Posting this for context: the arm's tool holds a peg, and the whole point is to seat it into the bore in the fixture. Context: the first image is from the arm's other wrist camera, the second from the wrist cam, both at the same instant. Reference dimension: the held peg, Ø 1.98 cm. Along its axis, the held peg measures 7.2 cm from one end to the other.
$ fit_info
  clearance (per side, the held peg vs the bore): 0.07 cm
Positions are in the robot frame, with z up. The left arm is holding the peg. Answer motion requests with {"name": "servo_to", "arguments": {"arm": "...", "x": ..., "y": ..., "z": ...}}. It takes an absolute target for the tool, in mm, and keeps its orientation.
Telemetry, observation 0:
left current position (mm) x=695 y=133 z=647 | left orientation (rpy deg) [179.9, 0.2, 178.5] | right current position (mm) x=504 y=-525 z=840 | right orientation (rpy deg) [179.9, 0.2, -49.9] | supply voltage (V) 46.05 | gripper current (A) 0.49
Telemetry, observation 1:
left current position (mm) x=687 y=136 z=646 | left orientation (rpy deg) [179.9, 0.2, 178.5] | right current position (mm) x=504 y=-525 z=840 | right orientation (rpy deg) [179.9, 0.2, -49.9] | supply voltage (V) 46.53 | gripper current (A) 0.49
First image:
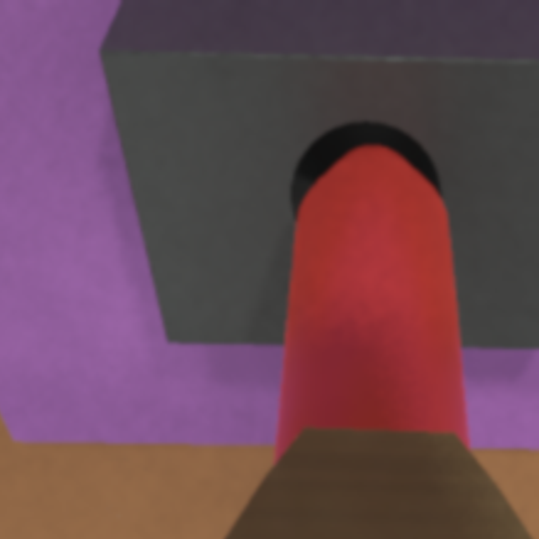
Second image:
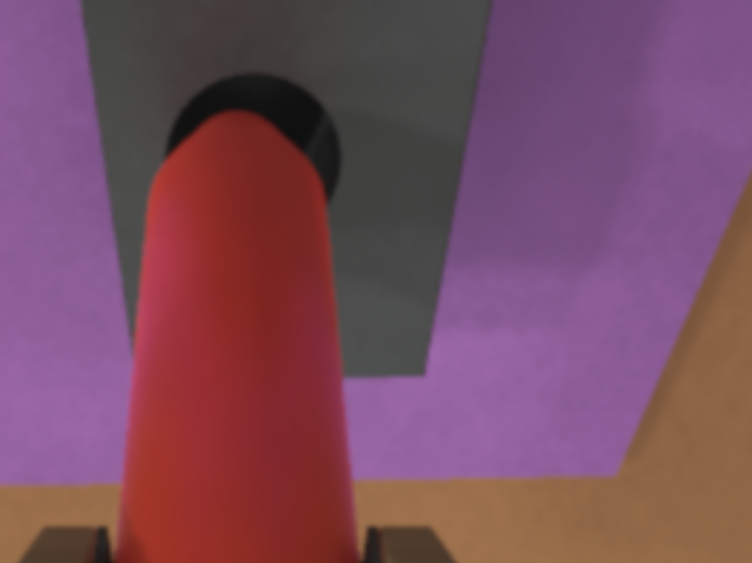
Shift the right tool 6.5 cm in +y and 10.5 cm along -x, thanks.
{"name": "servo_to", "arguments": {"arm": "right", "x": 399, "y": -460, "z": 840}}
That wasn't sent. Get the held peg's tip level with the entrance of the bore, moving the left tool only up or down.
{"name": "servo_to", "arguments": {"arm": "left", "x": 687, "y": 136, "z": 646}}
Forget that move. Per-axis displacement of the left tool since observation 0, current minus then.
x=-8 y=3 z=-1
